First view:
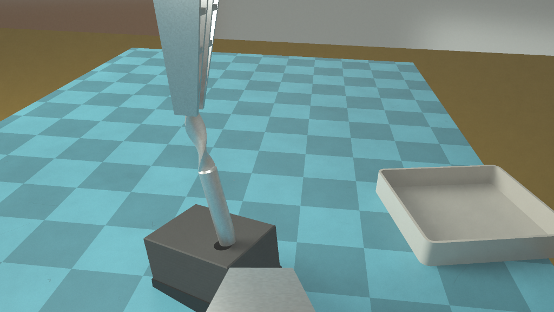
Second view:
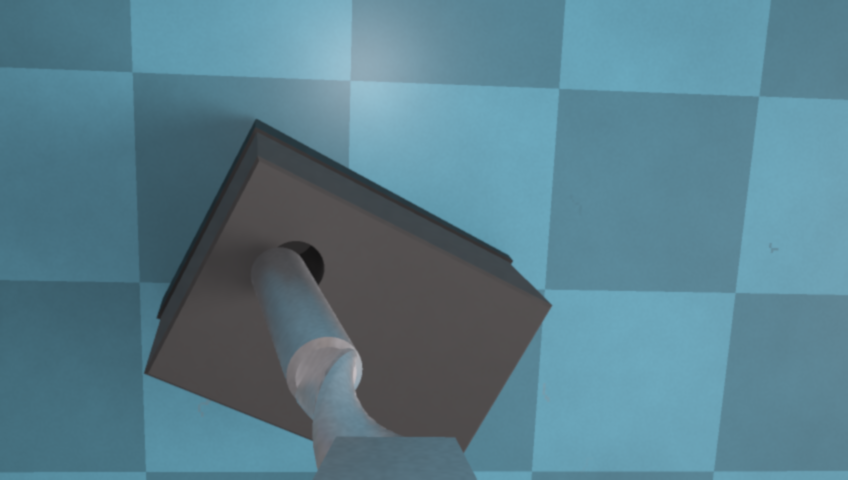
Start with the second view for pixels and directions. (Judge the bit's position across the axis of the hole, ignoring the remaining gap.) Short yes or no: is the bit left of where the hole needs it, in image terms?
Yes

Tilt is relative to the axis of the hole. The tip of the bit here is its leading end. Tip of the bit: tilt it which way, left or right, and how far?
6° to the right

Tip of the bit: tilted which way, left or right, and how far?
6° to the left
